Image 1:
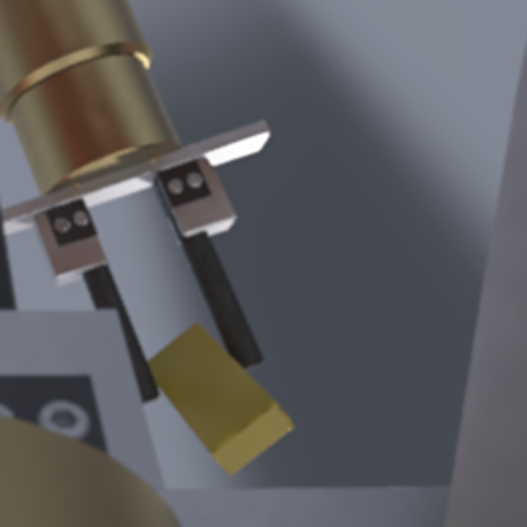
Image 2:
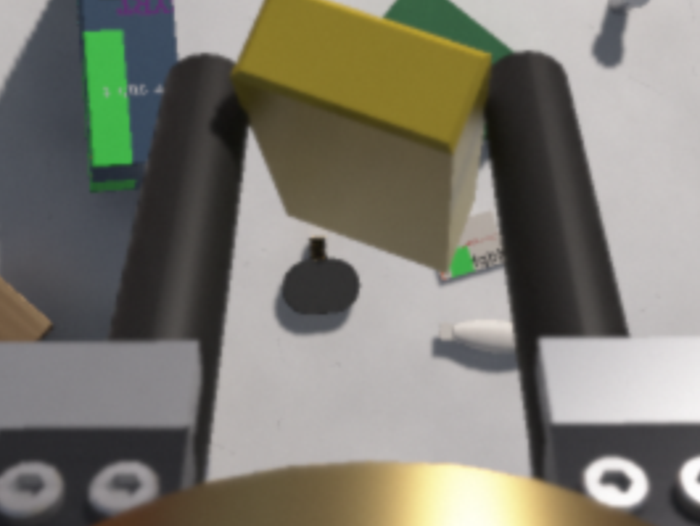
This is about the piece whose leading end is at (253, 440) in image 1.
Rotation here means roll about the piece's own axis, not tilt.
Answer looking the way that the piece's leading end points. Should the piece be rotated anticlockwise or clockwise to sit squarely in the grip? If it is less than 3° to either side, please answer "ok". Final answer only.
anticlockwise
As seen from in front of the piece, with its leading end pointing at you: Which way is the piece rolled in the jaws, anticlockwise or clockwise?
anticlockwise
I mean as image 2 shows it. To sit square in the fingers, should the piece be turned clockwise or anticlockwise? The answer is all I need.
anticlockwise
